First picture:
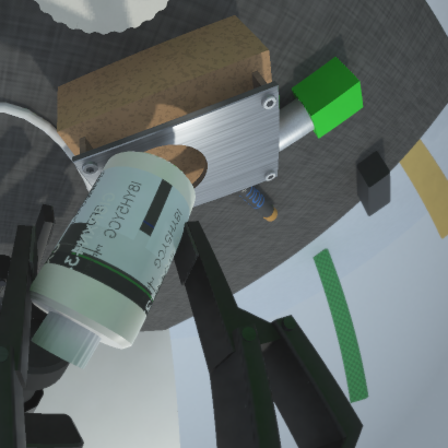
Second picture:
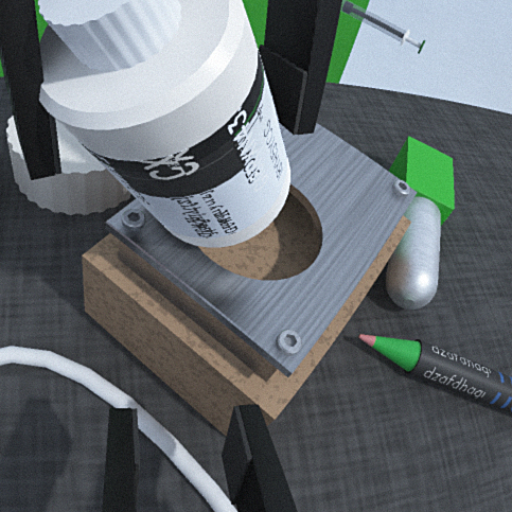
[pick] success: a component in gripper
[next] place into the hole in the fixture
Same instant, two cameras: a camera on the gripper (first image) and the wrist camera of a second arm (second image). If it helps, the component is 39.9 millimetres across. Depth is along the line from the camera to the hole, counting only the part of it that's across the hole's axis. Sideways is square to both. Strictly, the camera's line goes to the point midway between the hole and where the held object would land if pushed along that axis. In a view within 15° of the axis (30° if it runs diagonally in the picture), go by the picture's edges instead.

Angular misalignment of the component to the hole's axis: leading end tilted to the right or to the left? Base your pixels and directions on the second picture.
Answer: right

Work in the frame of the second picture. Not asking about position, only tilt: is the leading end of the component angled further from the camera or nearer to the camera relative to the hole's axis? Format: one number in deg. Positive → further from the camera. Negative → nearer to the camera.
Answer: 26
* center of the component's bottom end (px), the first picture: (150, 182)
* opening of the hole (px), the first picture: (164, 177)
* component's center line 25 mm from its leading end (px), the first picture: (126, 232)
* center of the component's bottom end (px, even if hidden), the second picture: (219, 181)
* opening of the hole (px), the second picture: (255, 218)
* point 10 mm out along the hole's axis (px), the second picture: (264, 195)
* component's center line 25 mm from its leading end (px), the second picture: (194, 136)
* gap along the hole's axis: 9.4 mm
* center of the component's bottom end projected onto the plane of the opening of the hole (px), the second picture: (213, 203)
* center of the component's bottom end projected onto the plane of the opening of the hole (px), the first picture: (146, 165)

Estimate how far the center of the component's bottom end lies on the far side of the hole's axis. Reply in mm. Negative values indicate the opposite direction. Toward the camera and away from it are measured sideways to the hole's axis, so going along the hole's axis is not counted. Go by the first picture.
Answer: -11.4

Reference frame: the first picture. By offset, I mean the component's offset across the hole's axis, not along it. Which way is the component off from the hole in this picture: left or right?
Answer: left

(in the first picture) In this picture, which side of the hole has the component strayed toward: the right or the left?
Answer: It has strayed toward the left.
